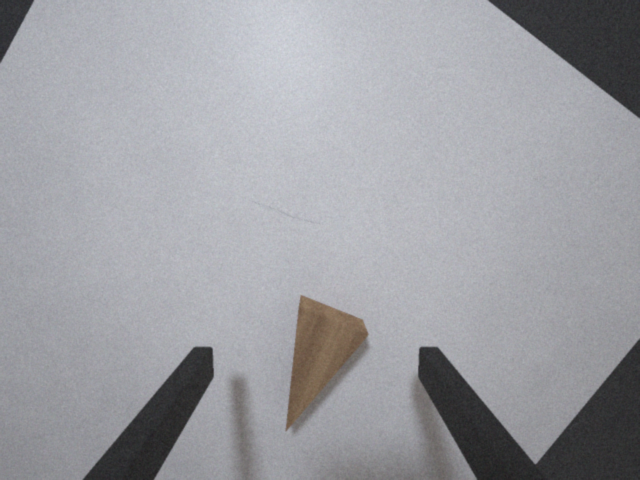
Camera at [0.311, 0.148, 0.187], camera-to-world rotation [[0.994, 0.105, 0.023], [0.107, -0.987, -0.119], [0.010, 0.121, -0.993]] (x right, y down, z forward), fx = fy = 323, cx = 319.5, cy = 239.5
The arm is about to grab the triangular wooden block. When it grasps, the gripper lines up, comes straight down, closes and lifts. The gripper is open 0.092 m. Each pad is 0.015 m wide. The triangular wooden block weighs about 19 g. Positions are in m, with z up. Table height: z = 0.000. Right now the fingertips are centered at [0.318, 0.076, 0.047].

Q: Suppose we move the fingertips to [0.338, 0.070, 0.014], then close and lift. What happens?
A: It's held firmly, and lifts cleanly.

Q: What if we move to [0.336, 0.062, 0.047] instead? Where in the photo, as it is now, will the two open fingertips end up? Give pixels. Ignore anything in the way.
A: [251, 393] and [450, 393]

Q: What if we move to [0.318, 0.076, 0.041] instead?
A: [219, 354] and [413, 354]

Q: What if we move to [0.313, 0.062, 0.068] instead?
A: [181, 420] and [415, 420]
